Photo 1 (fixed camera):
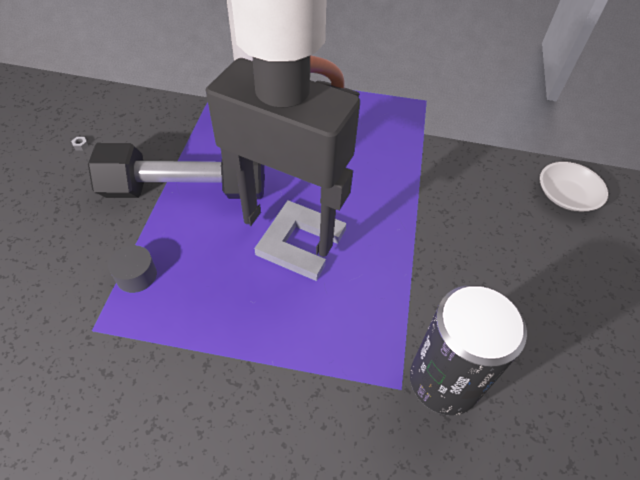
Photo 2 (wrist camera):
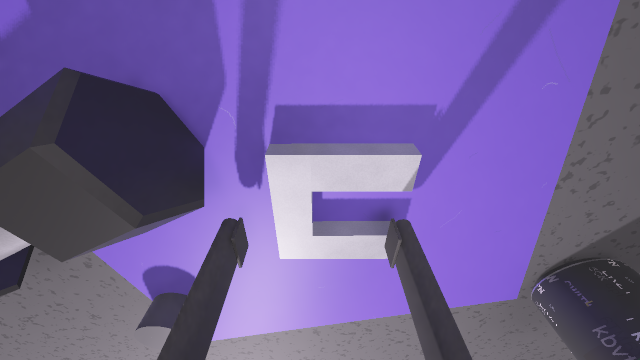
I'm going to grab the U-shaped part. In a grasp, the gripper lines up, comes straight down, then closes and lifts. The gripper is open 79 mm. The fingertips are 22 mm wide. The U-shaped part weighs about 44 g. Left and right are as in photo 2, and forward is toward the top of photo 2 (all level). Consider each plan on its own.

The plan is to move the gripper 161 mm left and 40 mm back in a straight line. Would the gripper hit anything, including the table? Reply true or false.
true

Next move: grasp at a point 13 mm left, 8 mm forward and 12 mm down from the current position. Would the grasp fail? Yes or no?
No

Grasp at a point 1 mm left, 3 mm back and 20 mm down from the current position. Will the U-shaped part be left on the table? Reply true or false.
true

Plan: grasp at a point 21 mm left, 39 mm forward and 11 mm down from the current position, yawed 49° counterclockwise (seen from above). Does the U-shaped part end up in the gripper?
No.

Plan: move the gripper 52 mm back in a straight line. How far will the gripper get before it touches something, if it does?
All the way

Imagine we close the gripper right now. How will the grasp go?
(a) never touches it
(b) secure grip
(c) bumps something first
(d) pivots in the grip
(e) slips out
a

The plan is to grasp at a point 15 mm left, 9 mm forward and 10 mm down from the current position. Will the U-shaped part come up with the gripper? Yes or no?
Yes

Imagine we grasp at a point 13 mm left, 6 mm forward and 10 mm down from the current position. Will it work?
Yes

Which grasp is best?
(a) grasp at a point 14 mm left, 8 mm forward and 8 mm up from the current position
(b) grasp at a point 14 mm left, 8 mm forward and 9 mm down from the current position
(b)

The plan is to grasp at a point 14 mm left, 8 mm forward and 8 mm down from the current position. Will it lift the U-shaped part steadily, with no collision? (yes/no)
yes

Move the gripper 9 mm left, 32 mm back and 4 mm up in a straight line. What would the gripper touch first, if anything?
Nothing

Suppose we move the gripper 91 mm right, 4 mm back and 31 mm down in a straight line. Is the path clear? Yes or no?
No
